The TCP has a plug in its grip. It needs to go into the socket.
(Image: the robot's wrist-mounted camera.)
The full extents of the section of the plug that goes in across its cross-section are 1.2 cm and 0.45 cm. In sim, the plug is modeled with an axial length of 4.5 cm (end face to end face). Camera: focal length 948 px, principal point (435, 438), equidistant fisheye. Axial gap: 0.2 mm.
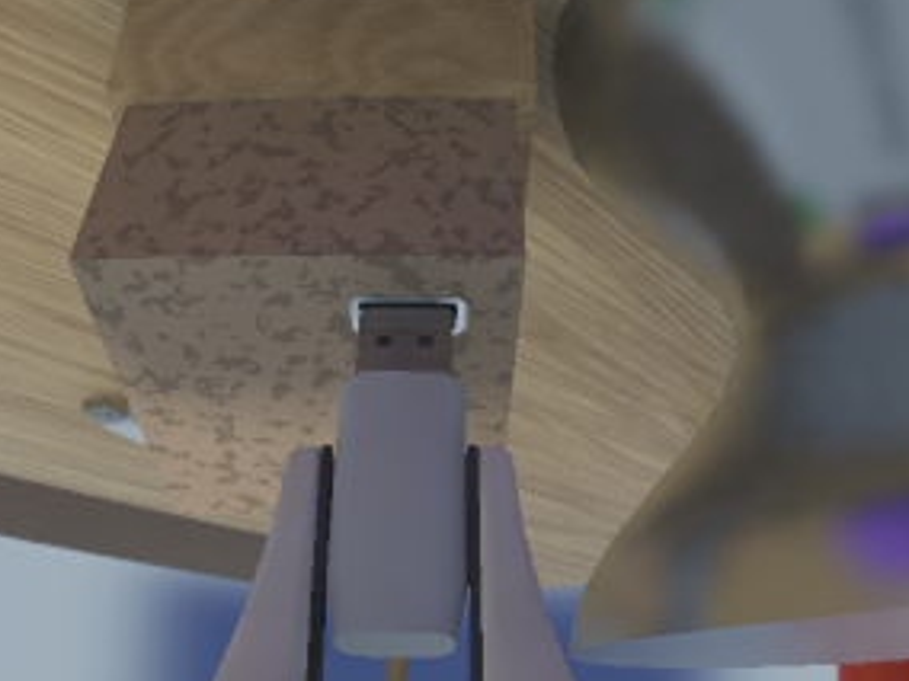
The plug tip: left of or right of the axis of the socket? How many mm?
left, 0.2 mm
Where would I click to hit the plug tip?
(406, 318)
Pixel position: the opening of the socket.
(408, 315)
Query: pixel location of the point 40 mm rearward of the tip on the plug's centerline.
(396, 601)
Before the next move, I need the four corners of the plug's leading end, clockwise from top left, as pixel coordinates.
(359, 306), (452, 307), (451, 329), (361, 328)
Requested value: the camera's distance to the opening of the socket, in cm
12.5 cm
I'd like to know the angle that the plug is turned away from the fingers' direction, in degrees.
1 degree
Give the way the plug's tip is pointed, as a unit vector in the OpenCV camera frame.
[0.01, -0.84, 0.55]
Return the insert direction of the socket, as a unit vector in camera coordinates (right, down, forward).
[0.02, -0.84, 0.55]
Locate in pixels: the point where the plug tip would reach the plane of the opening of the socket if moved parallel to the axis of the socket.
(406, 316)
